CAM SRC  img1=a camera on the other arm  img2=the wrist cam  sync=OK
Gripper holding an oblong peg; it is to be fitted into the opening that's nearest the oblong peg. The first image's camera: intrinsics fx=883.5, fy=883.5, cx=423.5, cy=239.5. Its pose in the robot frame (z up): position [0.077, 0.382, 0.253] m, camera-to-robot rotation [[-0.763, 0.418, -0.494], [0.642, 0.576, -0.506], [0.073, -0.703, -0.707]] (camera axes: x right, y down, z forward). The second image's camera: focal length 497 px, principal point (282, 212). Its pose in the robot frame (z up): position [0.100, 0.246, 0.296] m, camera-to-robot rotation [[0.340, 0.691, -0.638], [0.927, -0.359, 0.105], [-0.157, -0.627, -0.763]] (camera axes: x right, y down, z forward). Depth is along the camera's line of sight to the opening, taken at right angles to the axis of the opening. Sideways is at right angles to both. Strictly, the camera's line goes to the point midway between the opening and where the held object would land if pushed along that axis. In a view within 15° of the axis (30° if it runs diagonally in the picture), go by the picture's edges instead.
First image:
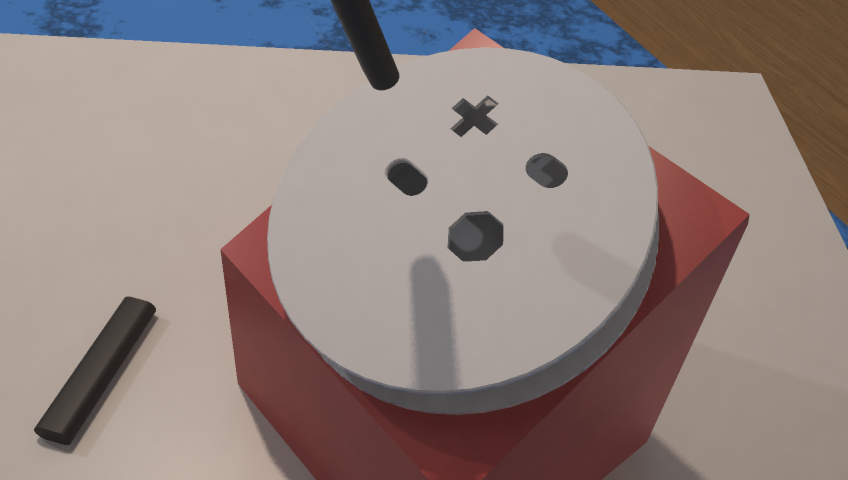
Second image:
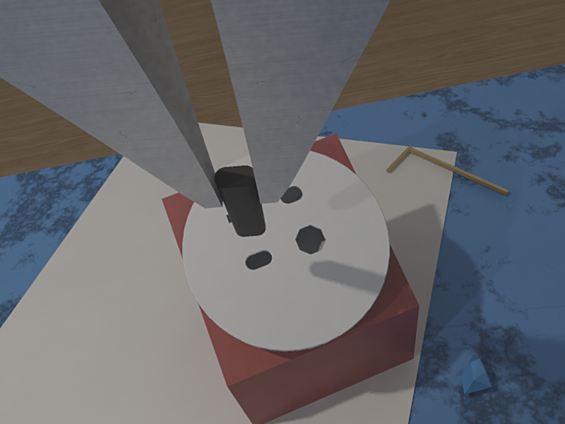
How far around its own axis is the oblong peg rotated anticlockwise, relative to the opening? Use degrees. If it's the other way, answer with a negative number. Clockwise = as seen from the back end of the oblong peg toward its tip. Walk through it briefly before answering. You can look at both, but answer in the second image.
Across its tip, its midline runs from (235, 229) to (265, 227)
Matched to the opening, that would run from (236, 233) to (264, 222)
So it's rolled about 17° clockwise
So: -17
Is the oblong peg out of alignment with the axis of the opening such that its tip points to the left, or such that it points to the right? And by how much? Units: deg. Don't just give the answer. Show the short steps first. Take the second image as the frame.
Tip at (250, 228)
50 mm back along its center line: (237, 185)
If it were straight, that would be at (239, 185)
The difference has a component of 1.8 px to the left
At about 3.19 px/mm, that's 1.8 / 3.19 = 0.6 mm
Its back end leans asin(0.6 / 50) = 1° that way, so its tip points to the right
So: 1° right
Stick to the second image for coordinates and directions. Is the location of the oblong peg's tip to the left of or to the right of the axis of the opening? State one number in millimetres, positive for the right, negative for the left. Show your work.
Tip at (250, 228), opening at (258, 259)
Gap along the axis ≈ 39.2 mm
Pushed straight in, it lands at (256, 249)
Its miss has a component of 3.0 px to the left
Scale that way ≈ 2.07 px/mm
Offset = 3.0 / 2.07 = 1.4 mm
So: -1.4
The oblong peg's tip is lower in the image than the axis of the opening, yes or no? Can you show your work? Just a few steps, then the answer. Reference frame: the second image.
Tip at (250, 228), opening at (258, 259)
Gap along the axis ≈ 39.2 mm
Pushed straight in, it lands at (256, 249)
Its miss has a component of 10.2 px toward the top of the picture
Scale that way ≈ 2.03 px/mm
Offset = 10.2 / 2.03 = 5.0 mm
So: No
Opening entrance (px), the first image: (406, 177)
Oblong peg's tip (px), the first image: (380, 70)
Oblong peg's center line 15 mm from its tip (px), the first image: (359, 23)
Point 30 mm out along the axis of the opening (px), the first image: (373, 108)
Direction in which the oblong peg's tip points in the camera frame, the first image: [0.24, 0.49, 0.84]
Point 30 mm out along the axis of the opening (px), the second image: (255, 245)
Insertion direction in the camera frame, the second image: [0.01, 0.30, 0.95]
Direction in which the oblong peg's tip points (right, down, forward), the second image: [0.02, 0.30, 0.95]
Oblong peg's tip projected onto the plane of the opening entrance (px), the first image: (422, 165)
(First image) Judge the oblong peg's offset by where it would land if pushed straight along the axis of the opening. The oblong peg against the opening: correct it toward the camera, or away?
toward the camera
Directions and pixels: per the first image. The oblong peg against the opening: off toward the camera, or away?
away
